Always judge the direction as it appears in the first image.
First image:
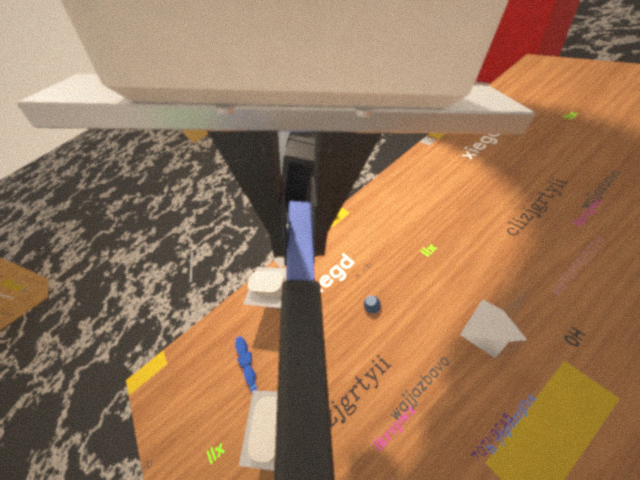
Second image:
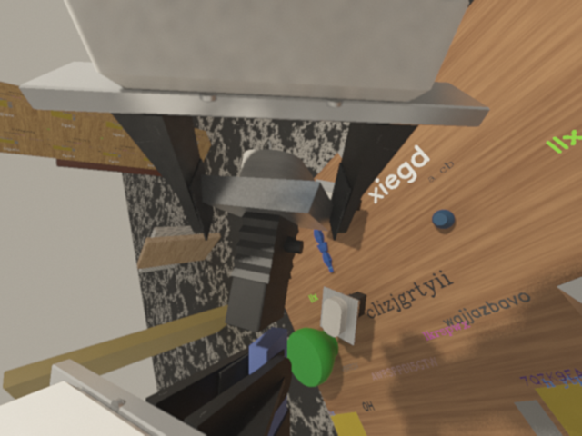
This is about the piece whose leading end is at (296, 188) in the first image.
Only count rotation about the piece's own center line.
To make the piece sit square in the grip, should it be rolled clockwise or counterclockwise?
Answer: Clockwise

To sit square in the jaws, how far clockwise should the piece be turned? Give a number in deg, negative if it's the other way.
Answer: 22
